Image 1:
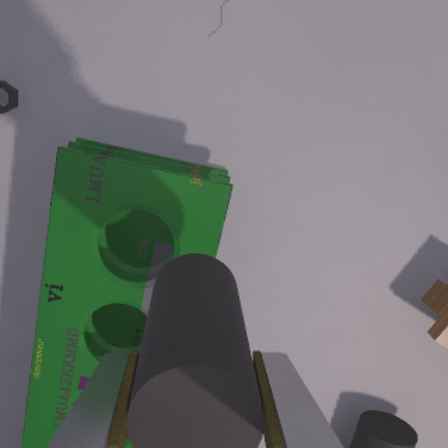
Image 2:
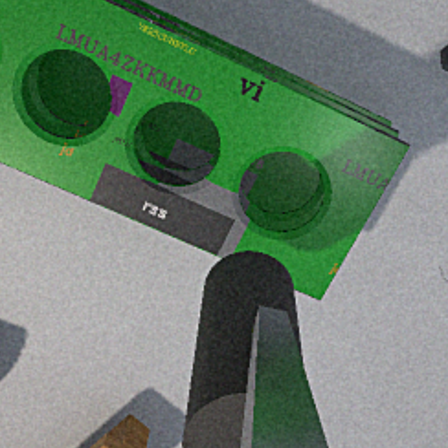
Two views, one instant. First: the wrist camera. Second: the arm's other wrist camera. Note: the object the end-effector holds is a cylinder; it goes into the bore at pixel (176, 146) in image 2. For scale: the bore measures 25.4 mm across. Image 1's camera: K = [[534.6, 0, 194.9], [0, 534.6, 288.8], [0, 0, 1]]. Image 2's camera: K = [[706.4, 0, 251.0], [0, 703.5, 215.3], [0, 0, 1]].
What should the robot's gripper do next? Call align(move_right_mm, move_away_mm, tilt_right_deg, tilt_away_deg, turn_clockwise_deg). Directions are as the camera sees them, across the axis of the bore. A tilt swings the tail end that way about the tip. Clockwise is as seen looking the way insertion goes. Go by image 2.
align(-25.7, -28.9, 0, 0, 0)
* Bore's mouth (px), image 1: [118, 338]
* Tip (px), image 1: [195, 293]
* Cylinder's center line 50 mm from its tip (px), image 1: [195, 387]
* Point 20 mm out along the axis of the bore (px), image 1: [110, 366]
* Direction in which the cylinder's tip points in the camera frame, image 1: [0.00, -0.36, 0.93]
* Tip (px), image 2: [248, 292]
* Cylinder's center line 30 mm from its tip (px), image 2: [248, 352]
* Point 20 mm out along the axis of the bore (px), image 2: [168, 166]
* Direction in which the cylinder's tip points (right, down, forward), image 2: [0.00, -0.36, 0.93]
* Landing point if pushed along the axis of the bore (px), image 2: [249, 250]
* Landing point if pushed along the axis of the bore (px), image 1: [195, 262]
